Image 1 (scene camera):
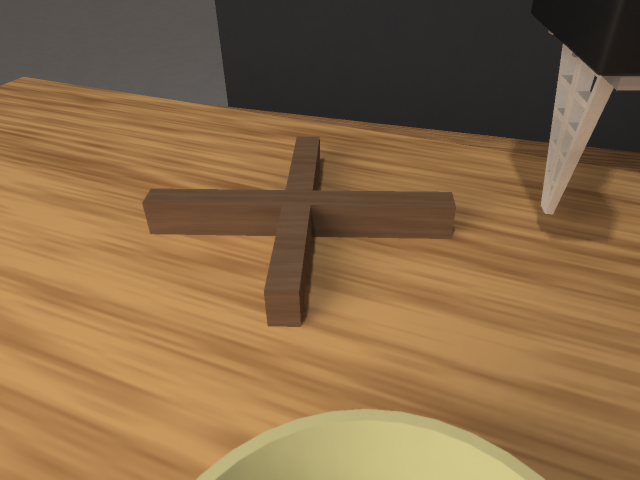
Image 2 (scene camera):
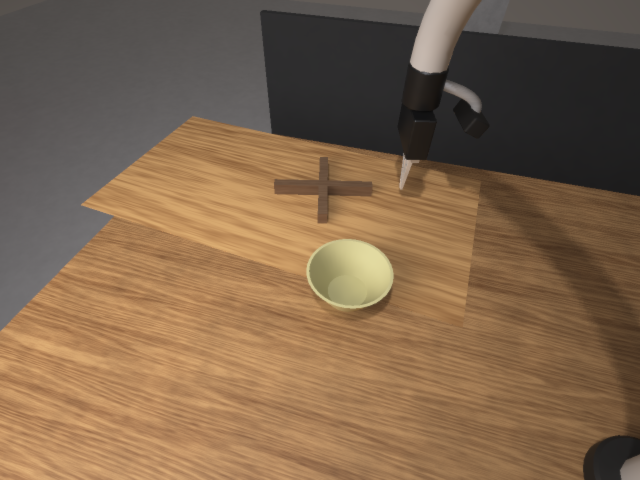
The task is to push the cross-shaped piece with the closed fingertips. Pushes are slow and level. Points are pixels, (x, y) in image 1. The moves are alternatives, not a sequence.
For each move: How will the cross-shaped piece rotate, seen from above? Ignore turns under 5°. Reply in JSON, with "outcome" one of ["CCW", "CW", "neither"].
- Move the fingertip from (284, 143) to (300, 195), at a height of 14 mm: {"outcome": "CW"}
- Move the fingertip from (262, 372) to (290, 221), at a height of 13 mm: {"outcome": "neither"}
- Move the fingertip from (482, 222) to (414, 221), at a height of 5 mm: {"outcome": "neither"}
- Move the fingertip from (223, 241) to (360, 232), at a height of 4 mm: {"outcome": "CCW"}
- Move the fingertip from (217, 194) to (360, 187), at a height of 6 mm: {"outcome": "CW"}
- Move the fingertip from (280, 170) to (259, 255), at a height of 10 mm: {"outcome": "CCW"}
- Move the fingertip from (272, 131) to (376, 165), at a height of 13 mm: {"outcome": "CW"}
